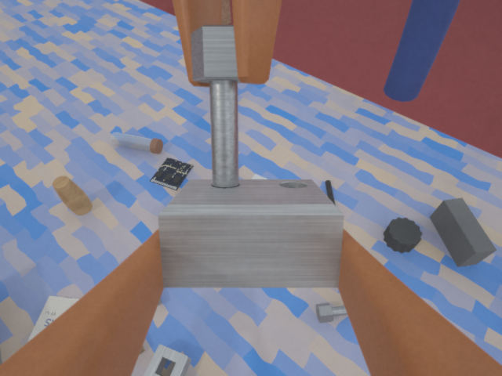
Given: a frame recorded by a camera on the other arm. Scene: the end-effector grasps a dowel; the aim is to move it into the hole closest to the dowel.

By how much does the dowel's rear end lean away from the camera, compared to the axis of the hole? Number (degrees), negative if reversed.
0
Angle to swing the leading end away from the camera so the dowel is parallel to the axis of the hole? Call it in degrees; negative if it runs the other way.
0
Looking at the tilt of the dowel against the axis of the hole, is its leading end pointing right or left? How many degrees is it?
0°
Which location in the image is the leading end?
(225, 184)
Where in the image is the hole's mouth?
(225, 184)
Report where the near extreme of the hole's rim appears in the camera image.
(225, 187)
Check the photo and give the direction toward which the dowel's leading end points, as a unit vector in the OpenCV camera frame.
[0.00, 0.97, 0.24]
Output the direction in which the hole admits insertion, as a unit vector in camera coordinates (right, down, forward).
[0.00, 0.97, 0.24]
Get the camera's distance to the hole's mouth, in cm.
9.9 cm
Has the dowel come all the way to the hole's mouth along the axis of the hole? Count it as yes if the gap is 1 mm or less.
Yes
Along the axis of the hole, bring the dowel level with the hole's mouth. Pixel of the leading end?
(225, 184)
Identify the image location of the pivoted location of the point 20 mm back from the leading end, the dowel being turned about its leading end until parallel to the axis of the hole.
(224, 120)
